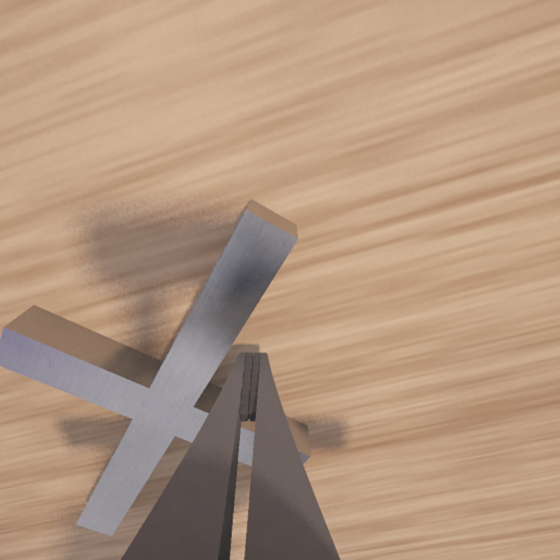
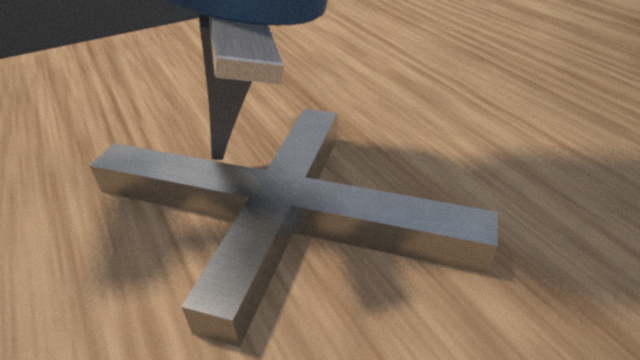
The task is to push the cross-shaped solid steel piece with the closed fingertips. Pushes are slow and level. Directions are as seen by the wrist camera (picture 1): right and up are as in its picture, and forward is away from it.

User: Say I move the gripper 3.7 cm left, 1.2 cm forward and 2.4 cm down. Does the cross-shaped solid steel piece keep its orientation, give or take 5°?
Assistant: Yes

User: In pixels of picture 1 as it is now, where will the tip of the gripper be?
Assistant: (159, 413)

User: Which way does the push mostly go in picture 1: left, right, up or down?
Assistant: left
